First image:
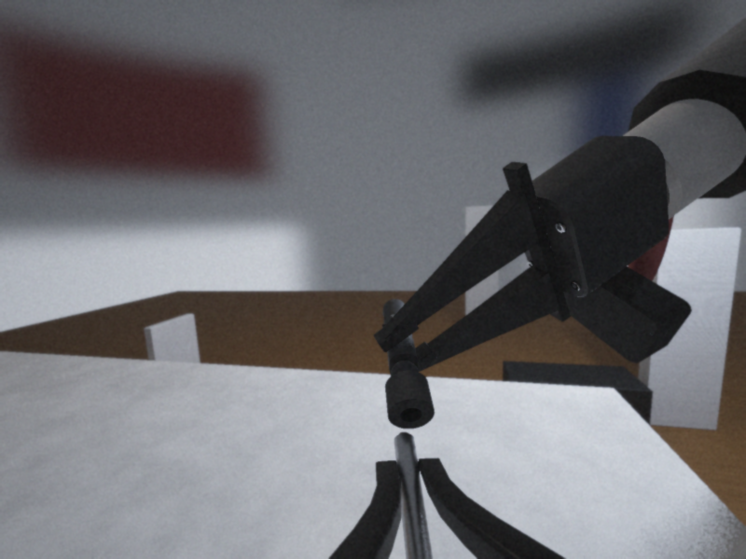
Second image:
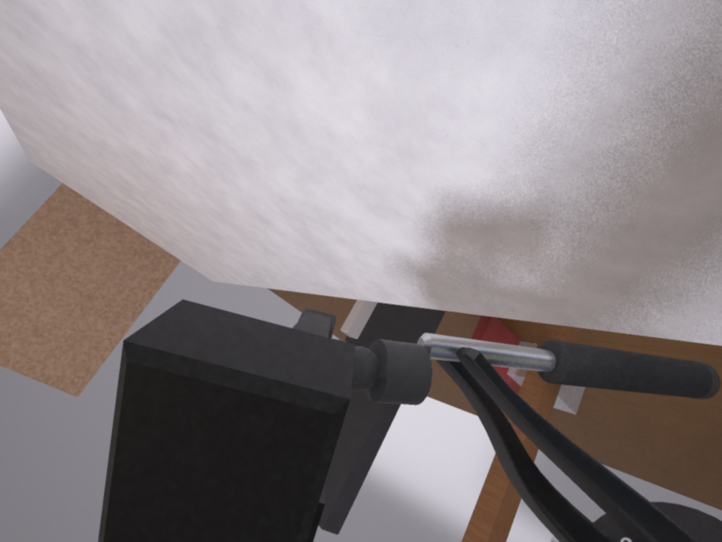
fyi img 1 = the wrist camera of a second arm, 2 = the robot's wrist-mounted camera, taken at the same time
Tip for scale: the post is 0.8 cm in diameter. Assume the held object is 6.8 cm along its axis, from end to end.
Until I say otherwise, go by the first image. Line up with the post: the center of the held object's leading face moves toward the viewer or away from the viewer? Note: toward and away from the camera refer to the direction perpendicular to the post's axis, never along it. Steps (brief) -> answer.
The first image: leading end at (411, 415), post at (403, 435)
The second image: leading end at (416, 374), post at (420, 344)
Let g be the gap along the axis, d the offset away from the first image's camera, and s the offset to the right in the first image
s ≈ 4.1 mm
In the first image it looks 6.6 mm out along the axis: 0.84 g - 0.54 d + 0.01 s = 6.6
In the second image it looks 9.0 mm across the axis (down is positive): -1.0 d + 0.08 s = 9.0
Solving: g = 2.2 mm, d = -8.7 mm
=> away
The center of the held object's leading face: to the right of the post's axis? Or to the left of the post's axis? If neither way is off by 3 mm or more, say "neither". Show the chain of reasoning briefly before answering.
Leading end at (411, 415), post at (403, 435)
Gap along the axis ≈ 2.1 mm
Pushed straight on, it lands at (412, 420)
Its miss has a component of 10.6 px to the right
Scale that way ≈ 2.6 px/mm
Offset = 10.6 / 2.6 = 4.1 mm
=> right
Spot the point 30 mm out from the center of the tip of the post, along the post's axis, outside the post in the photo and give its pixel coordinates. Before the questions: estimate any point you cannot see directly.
(395, 376)
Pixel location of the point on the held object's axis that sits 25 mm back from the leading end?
(403, 366)
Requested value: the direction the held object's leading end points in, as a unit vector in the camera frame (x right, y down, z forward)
[0.05, 0.54, -0.84]
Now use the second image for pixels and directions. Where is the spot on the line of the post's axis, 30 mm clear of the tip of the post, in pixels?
(331, 333)
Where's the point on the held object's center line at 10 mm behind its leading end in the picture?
(387, 371)
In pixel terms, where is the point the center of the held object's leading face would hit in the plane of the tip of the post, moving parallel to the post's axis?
(422, 374)
